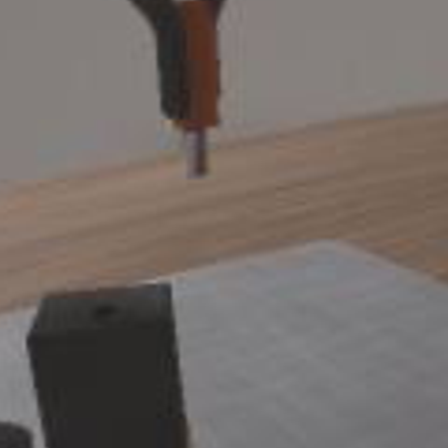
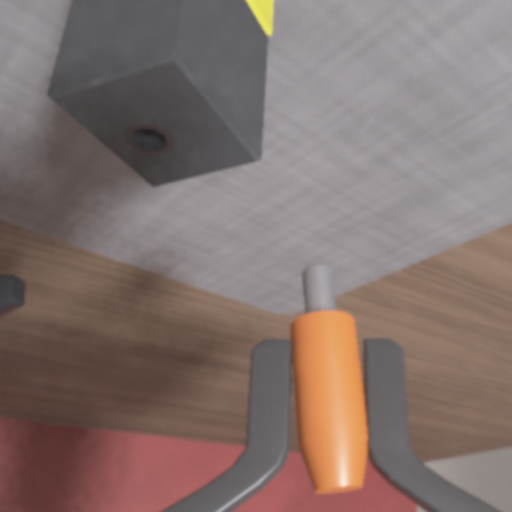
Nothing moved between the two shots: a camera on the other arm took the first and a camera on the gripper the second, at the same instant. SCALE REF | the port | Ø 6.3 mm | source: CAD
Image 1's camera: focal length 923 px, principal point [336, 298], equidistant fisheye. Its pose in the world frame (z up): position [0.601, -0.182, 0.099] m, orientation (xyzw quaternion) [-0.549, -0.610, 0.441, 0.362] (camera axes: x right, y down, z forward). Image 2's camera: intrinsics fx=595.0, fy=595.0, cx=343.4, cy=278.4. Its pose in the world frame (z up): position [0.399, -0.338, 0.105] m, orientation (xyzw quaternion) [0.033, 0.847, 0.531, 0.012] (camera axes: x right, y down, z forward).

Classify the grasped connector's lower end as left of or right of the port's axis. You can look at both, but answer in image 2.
right

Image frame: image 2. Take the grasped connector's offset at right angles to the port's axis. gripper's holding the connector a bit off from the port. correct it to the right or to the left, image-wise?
to the left

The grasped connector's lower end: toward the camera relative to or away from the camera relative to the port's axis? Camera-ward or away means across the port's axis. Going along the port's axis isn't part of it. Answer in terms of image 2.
away

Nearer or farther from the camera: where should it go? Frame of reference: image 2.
nearer

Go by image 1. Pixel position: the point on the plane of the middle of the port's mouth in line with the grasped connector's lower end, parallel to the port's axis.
[204, 265]

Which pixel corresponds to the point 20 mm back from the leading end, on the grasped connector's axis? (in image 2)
[327, 373]

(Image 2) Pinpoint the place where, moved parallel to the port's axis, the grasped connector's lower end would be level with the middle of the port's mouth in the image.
[317, 175]

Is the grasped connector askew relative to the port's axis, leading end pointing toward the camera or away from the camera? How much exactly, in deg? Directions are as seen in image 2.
1° away

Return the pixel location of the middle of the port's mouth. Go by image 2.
[149, 139]

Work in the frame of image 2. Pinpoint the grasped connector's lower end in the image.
[316, 268]

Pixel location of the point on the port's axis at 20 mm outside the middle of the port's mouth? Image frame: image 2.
[133, 235]

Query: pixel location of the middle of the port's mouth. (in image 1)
[103, 311]

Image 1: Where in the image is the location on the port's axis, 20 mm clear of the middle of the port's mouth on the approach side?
[90, 216]

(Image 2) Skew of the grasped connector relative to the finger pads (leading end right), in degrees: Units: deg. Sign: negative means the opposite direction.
-5

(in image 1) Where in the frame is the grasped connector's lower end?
[196, 176]

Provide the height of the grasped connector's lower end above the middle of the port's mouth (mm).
20.7
